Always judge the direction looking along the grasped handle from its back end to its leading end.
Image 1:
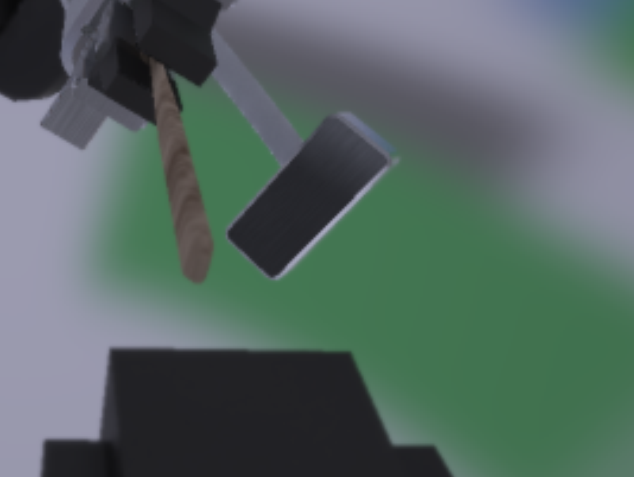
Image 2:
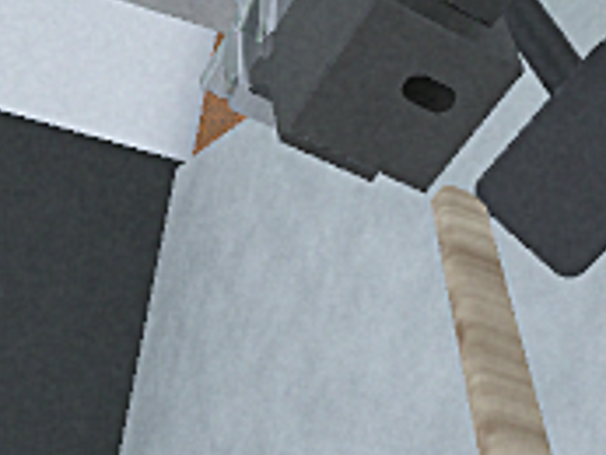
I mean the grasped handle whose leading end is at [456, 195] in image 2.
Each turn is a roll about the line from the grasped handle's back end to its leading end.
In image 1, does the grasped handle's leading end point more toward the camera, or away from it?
toward
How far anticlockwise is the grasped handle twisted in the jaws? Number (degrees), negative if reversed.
-21.5
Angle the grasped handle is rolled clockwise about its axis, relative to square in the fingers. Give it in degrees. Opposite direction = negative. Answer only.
21.5
